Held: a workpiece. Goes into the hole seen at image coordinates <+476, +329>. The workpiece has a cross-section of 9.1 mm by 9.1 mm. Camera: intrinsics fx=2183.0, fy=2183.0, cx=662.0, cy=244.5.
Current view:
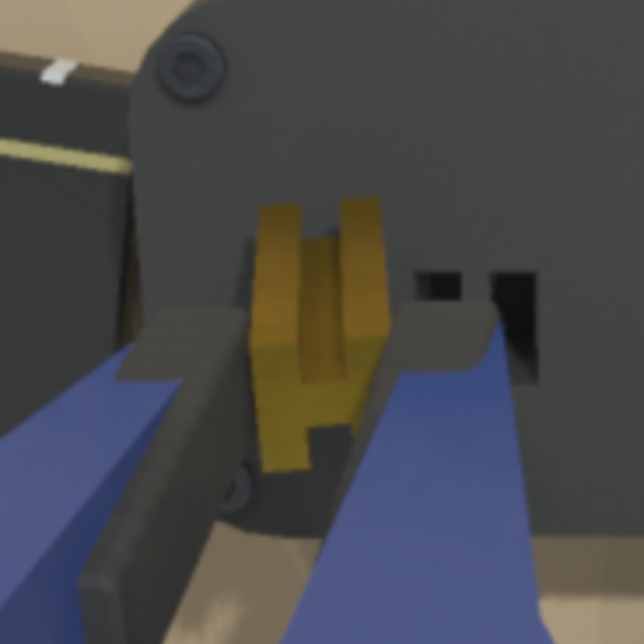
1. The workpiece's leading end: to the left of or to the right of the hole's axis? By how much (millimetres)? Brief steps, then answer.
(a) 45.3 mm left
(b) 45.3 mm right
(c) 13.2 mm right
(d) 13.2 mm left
Tip at (324,255), hole at (476,329)
Gap along the axis ≈ 6.3 mm
Pushed straight in, it lands at (336,231)
Its miss has a component of 164.5 px to the left
Scale that way ≈ 12.45 px/mm
Offset = 164.5 / 12.45 = 13.2 mm
Answer: d
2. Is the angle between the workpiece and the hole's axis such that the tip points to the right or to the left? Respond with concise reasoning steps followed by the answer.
Tip at (324,255)
20 mm back along its center line: (326,358)
If it were straight, that would be at (282,346)
The difference has a component of 44.9 px to the right
At about 14.65 px/mm, that's 44.9 / 14.65 = 3.1 mm
Its tail end leans asin(3.1 / 20) = 9° that way, so its tip points to the left
Answer: Left
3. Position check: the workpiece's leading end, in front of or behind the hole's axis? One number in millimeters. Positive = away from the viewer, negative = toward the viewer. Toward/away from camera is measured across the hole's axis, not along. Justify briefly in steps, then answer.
Tip at (324,255), hole at (476,329)
Gap along the axis ≈ 6.3 mm
Pushed straight in, it lands at (336,231)
Its miss has a component of 47.9 px toward the viewer
Scale that way ≈ 11.66 px/mm
Offset = 47.9 / 11.66 = 4.1 mm
Answer: -4.1
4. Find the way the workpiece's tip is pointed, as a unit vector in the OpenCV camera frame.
[-0.15, -0.35, 0.93]
